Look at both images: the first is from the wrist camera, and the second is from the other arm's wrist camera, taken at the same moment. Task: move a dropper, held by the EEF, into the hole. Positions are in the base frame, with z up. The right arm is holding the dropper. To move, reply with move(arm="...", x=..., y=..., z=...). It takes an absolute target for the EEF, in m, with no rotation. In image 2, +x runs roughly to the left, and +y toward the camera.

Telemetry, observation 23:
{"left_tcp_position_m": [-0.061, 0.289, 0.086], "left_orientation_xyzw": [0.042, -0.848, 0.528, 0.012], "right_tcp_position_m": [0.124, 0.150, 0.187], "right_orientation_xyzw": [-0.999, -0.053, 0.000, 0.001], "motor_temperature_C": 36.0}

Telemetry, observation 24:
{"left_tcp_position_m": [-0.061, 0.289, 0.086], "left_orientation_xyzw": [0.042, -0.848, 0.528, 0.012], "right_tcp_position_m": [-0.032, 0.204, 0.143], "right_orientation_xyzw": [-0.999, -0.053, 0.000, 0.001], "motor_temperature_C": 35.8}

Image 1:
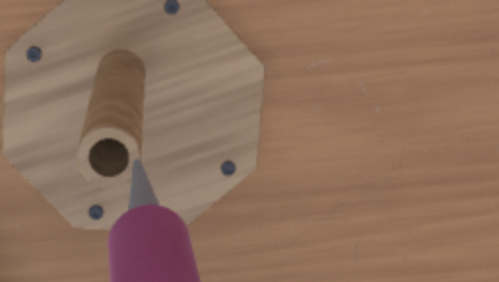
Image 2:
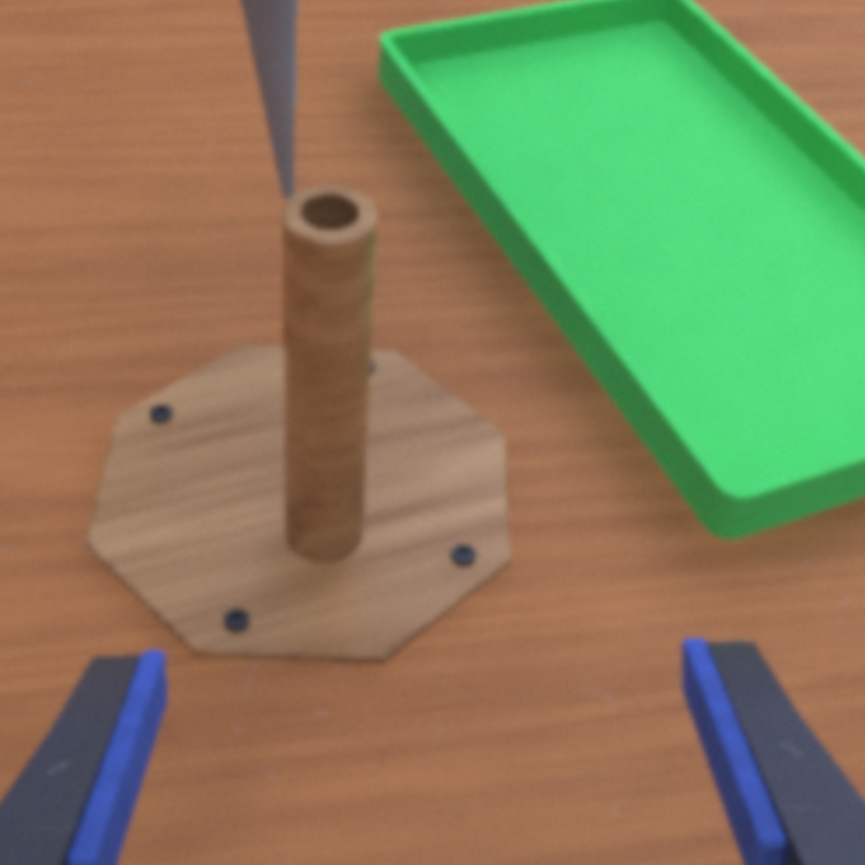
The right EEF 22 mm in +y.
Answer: move(arm="right", x=-0.032, y=0.226, z=0.143)

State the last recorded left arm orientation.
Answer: [0.042, -0.848, 0.528, 0.012]

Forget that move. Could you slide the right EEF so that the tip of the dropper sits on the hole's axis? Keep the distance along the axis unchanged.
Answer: move(arm="right", x=-0.038, y=0.203, z=0.143)
